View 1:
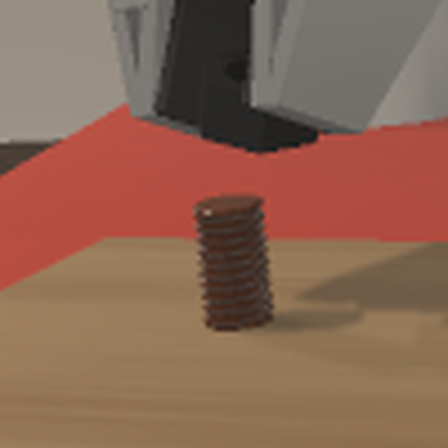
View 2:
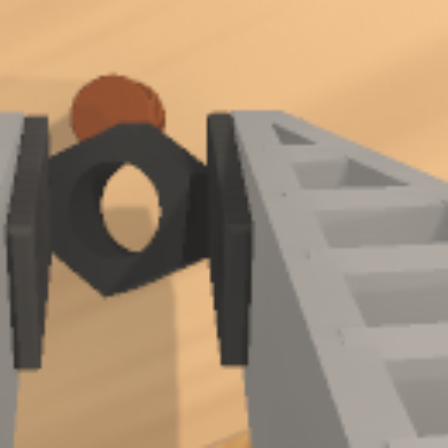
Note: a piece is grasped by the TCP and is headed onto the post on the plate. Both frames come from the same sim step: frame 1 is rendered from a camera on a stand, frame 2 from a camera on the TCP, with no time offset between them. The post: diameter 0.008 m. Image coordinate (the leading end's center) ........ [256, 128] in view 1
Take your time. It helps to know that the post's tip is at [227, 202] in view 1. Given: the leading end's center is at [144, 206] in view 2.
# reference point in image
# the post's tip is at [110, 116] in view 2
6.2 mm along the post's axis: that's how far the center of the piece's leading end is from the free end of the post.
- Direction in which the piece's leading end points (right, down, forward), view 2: [0.38, 0.16, 0.91]
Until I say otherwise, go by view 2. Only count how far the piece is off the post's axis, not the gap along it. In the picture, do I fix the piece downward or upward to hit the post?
Fix it upward in the picture.
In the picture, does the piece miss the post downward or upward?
It misses downward in the picture.
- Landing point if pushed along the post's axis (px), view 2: [151, 203]
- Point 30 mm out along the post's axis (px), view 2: [51, 108]
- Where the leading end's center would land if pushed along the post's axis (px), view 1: [262, 183]
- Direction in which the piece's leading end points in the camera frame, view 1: [-0.11, 0.93, 0.34]
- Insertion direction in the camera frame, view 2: [0.11, 0.17, 0.98]
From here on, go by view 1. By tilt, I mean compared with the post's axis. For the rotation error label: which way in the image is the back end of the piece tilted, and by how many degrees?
Right, 9.4°
